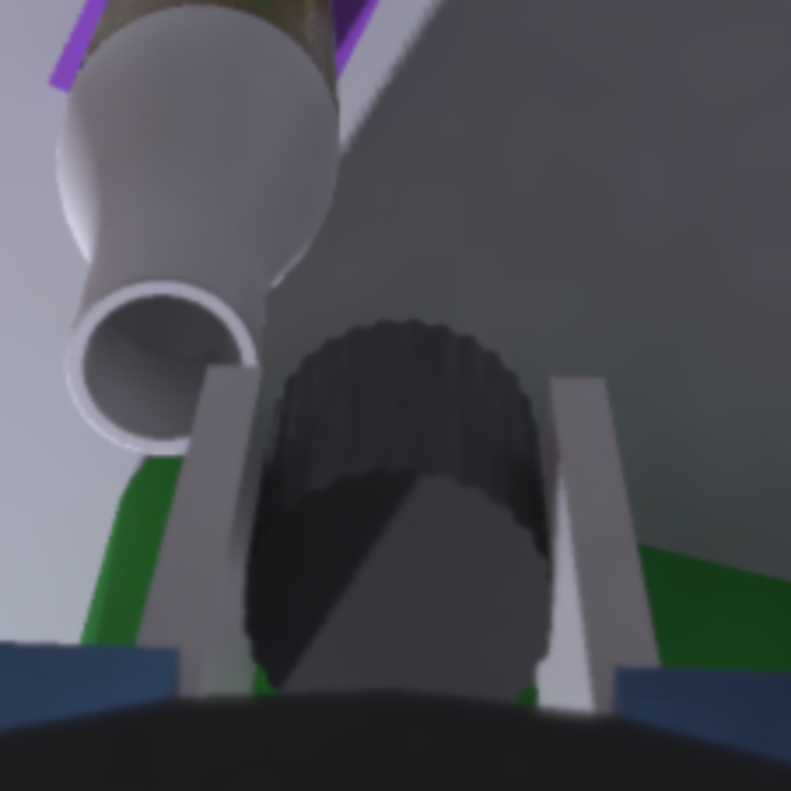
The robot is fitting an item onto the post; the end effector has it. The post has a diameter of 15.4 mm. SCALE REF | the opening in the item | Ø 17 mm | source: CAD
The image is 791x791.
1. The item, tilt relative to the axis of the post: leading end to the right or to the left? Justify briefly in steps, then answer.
Leading end at (403,443)
20 mm back along its center line: (399,573)
If it were straight, that would be at (416,573)
The difference has a component of 17.2 px to the left
At about 14.34 px/mm, that's 17.2 / 14.34 = 1.2 mm
Its rear end leans asin(1.2 / 20) = 3° that way, so its leading end points to the right
Answer: right

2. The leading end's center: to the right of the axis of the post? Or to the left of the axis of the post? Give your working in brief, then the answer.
Leading end at (403,443), post at (162,368)
Gap along the axis ≈ 0.8 mm
Pushed straight on, it lands at (402,438)
Its miss has a component of 241.8 px to the right
Scale that way ≈ 12.66 px/mm
Offset = 241.8 / 12.66 = 19.1 mm
Answer: right

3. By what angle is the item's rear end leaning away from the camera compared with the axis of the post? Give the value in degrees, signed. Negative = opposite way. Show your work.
Leading end at (403,443)
20 mm back along its center line: (399,573)
If it were straight, that would be at (416,573)
The difference has a component of 0.7 px further from the camera
At about 12.65 px/mm, that's 0.7 / 12.65 = 0.1 mm
Its rear end leans asin(0.1 / 20) = 0° that way
Answer: 0

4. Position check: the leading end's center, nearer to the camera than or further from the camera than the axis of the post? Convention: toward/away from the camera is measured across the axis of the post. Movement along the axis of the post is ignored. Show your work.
Leading end at (403,443), post at (162,368)
Gap along the axis ≈ 0.8 mm
Pushed straight on, it lands at (402,438)
Its miss has a component of 64.1 px further from the camera
Scale that way ≈ 11.49 px/mm
Offset = 64.1 / 11.49 = 5.6 mm
Answer: further

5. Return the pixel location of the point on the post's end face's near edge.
(163,277)

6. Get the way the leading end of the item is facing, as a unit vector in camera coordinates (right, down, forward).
[0.04, -0.33, 0.94]
